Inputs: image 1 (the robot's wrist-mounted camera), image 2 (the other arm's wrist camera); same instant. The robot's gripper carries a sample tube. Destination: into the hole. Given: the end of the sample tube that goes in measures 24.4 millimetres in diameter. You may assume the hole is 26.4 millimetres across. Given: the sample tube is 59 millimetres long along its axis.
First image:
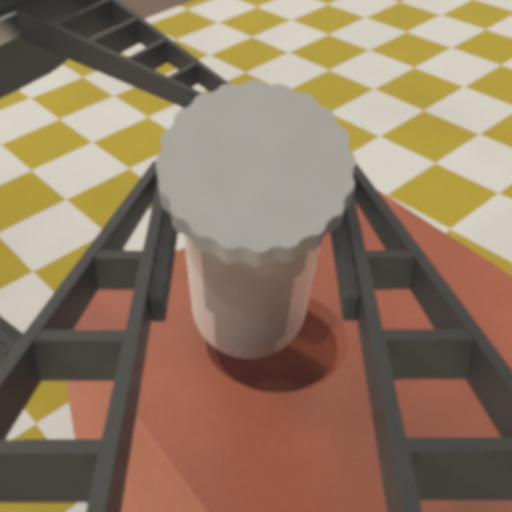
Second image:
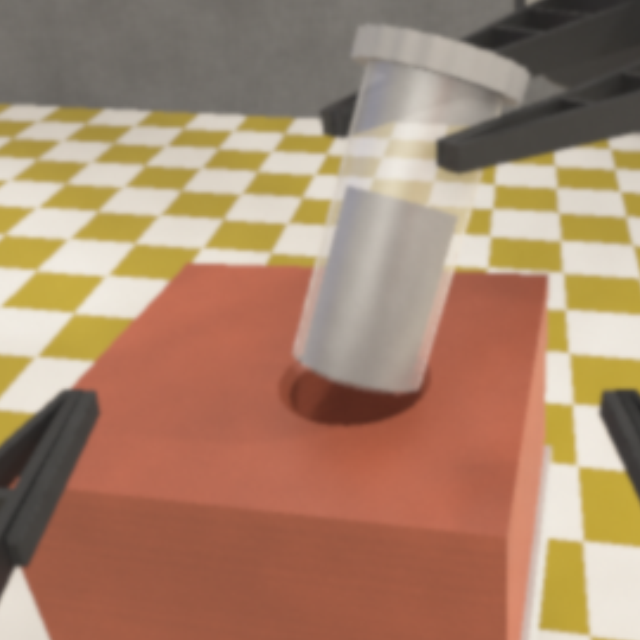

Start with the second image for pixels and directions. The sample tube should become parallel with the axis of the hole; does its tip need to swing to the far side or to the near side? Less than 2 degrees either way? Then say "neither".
far side

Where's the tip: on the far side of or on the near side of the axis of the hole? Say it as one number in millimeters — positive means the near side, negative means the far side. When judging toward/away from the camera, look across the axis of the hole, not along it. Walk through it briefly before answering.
The second image: tip at (355, 372), hole at (354, 380)
The first image: tip at (249, 303), hole at (276, 338)
Let g be the gap along the axis, d the offset away from the second image's camera, and s the offset to the right in the second image
s ≈ 0.3 mm
In the second image it looks 1.3 mm out along the axis: 0.84 g + 0.55 d = 1.3
In the first image it looks 7.0 mm out along the axis: 0.73 g - 0.38 d - 0.57 s = 7.0
Solving: g = 6.2 mm, d = -7.0 mm
Final answer: 7.0

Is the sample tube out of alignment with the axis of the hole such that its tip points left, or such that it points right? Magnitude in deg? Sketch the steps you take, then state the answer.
Tip at (355, 372)
50 mm back along its center line: (429, 104)
If it were straight, that would be at (325, 105)
The difference has a component of 109.1 px right
At about 6.04 px/mm, that's 109.1 / 6.04 = 18.1 mm
Its tail end leans asin(18.1 / 50) = 21° that way, so its tip points left
Final answer: left, 21 degrees
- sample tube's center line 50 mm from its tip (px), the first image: (254, 189)
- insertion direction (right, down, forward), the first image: [-0.01, 0.88, 0.47]
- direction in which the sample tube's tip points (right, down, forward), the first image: [-0.04, 0.56, 0.83]
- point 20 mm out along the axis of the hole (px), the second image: (344, 290)
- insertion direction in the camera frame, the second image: [0.09, 0.85, 0.52]
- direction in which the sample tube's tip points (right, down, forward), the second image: [-0.26, 0.94, 0.20]
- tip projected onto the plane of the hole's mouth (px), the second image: (358, 400)
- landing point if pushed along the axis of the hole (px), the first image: (249, 325)
